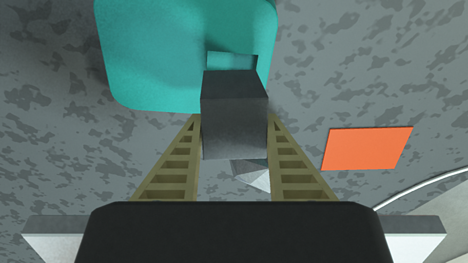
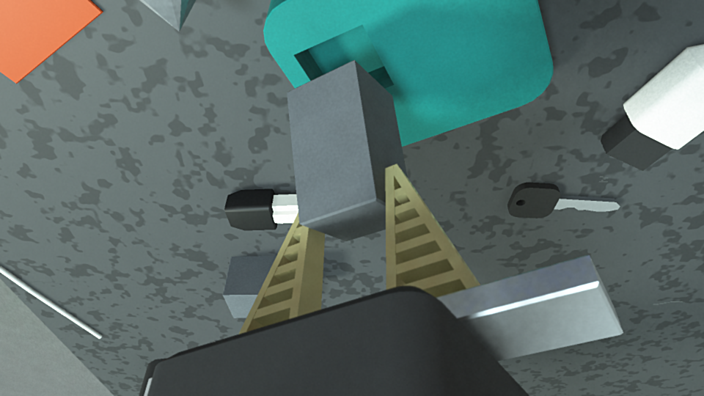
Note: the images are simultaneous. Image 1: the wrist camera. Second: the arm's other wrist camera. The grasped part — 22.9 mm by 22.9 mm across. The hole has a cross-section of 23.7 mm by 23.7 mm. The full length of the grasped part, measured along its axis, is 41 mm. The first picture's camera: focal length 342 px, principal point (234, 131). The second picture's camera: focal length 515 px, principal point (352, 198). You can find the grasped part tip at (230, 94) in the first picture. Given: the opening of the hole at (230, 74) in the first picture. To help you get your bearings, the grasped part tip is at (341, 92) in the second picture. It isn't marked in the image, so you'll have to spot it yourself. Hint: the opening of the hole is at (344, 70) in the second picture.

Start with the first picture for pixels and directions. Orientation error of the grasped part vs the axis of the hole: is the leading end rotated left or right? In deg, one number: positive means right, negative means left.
-3

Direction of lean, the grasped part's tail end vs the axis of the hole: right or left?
Right

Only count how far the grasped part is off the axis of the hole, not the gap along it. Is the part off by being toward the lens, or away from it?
Away from the lens, 1.5 mm.

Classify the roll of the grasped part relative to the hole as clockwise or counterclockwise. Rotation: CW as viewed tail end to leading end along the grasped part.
Counterclockwise

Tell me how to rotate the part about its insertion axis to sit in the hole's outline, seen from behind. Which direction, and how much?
Clockwise, 5 degrees

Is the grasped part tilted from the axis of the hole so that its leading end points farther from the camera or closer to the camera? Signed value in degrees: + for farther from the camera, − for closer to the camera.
21

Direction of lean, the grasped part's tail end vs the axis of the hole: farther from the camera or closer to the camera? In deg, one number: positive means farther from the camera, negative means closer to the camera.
-21
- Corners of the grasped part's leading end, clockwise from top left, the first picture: (204, 71), (254, 70), (253, 116), (206, 117)
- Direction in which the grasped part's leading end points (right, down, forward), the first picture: [-0.05, -0.40, 0.91]
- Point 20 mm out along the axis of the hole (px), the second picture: (342, 110)
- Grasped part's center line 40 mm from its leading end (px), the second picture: (358, 218)
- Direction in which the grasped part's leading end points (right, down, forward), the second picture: [-0.13, -0.92, 0.37]
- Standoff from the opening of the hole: 13.6 mm
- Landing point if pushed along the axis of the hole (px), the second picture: (342, 66)
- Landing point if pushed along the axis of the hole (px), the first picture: (230, 76)

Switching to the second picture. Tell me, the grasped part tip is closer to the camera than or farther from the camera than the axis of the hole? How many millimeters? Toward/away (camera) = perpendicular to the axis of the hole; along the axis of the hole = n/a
Closer, 1.3 mm

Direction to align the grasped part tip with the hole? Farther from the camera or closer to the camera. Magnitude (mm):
Farther, 1.3 mm

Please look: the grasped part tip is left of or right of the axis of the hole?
Left
